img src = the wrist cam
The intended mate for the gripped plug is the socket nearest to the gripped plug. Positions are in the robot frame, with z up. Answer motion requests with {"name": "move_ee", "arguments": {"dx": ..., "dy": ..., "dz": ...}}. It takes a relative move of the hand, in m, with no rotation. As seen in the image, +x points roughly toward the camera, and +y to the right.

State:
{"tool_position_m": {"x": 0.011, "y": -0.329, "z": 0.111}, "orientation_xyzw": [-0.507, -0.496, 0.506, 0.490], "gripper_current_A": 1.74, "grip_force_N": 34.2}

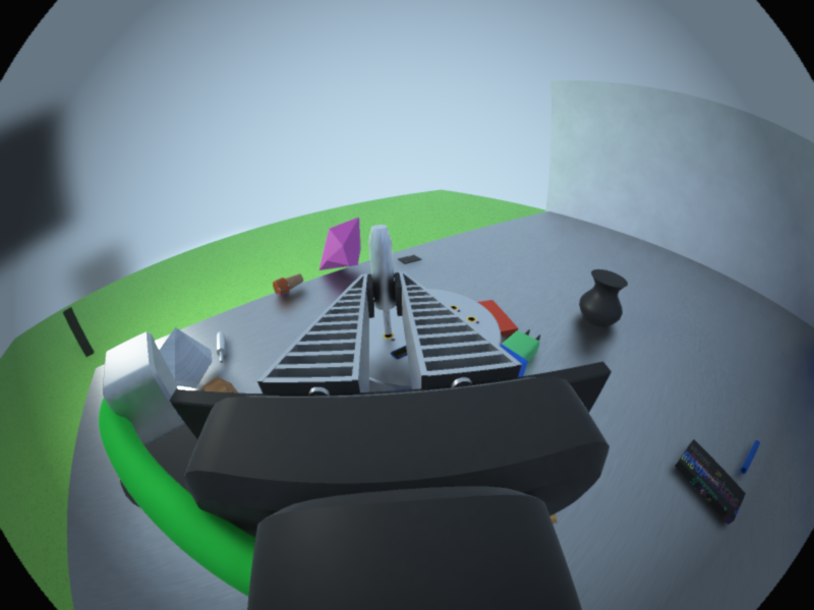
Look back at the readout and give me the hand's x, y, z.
{"x": 0.011, "y": -0.329, "z": 0.111}

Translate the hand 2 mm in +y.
{"name": "move_ee", "arguments": {"dx": 0.000, "dy": 0.002, "dz": 0.000}}
